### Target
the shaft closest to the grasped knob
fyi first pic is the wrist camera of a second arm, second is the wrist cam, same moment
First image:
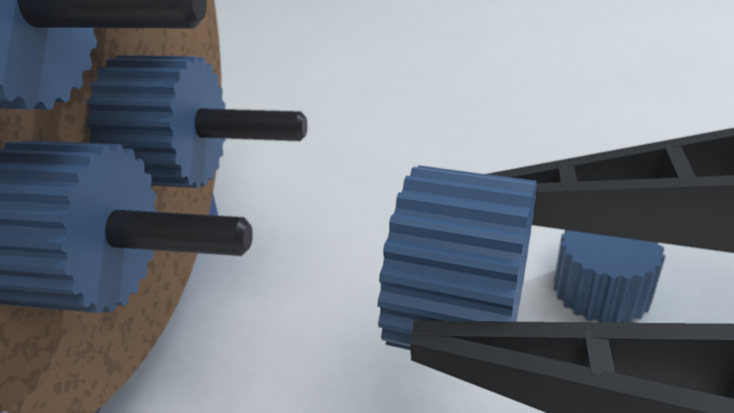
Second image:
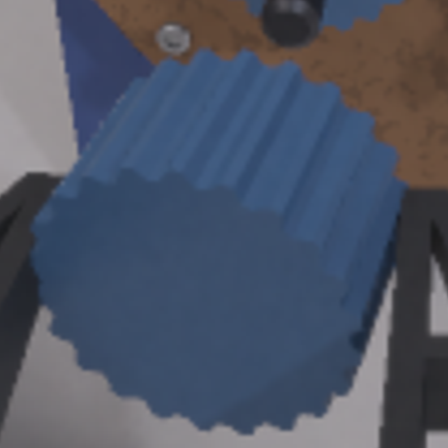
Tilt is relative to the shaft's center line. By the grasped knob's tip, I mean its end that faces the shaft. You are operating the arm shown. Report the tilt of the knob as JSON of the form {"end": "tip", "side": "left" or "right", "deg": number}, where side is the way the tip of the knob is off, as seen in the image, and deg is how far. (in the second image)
{"end": "tip", "side": "right", "deg": 9}
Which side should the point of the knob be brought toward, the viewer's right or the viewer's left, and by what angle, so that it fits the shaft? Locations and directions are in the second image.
The viewer's left, 9°
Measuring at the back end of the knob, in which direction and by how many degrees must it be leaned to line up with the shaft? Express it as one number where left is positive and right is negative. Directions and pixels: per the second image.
-9°
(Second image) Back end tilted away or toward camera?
away
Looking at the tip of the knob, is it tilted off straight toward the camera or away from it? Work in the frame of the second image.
Toward
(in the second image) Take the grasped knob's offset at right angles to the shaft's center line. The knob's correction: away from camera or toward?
Toward the camera.
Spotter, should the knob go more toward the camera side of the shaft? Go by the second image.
Yes
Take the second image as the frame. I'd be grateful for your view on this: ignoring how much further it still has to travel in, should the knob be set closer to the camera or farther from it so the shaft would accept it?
closer
